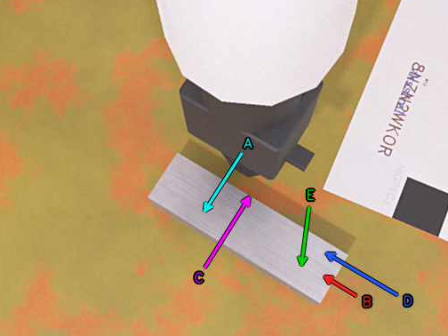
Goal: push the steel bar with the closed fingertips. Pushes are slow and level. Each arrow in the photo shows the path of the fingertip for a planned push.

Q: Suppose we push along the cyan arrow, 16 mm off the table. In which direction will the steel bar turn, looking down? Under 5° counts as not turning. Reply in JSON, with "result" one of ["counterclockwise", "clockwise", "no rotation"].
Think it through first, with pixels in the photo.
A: The push goes from [241, 153] to [204, 210].
In the photo, it goes mostly down.
The center of mass is at [246, 228].
The push's line passes left of the center of mass.
Pushing down, left of the center of mass, turns it counterclockwise.
Answer: {"result": "counterclockwise"}
